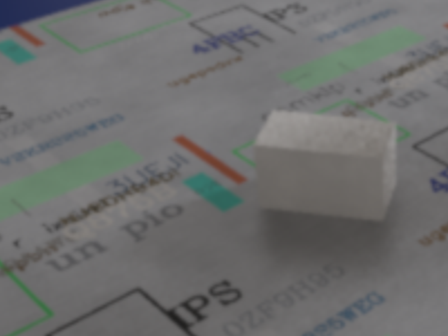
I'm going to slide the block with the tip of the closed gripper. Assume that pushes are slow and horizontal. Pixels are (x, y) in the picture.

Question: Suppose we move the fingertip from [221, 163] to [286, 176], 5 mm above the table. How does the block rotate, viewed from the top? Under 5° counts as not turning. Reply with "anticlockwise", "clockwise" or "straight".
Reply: straight
